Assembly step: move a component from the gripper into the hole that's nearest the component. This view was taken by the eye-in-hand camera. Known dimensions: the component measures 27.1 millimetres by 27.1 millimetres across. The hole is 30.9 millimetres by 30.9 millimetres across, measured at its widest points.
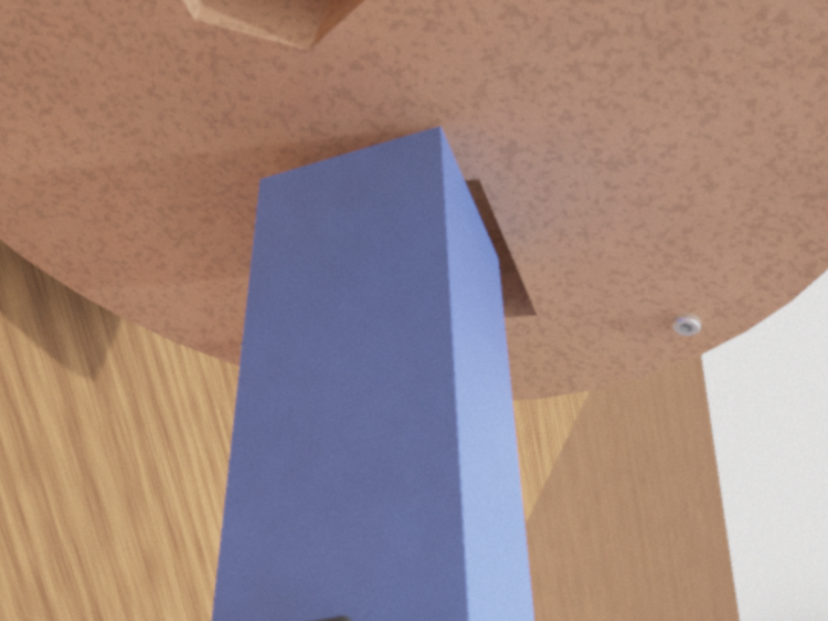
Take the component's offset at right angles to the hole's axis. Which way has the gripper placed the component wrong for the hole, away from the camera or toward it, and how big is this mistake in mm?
Toward the camera, 11 mm.

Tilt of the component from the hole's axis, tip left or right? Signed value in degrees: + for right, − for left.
-11

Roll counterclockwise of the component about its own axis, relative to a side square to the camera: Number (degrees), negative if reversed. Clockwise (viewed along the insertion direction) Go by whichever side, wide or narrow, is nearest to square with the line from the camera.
21

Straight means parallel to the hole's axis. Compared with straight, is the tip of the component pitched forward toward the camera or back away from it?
The tip is pitched back away from the camera.

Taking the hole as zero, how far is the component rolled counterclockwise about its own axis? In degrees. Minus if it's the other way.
0

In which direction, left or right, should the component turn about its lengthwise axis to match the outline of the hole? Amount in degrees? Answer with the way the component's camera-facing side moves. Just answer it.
0 deg
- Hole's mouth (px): (415, 259)
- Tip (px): (382, 220)
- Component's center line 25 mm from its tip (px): (382, 348)
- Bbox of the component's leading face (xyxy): [260, 125, 497, 302]
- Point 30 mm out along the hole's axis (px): (373, 419)
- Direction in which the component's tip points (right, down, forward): [0.00, -0.70, 0.72]
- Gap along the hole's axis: 4 mm
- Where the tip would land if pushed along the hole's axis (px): (387, 202)
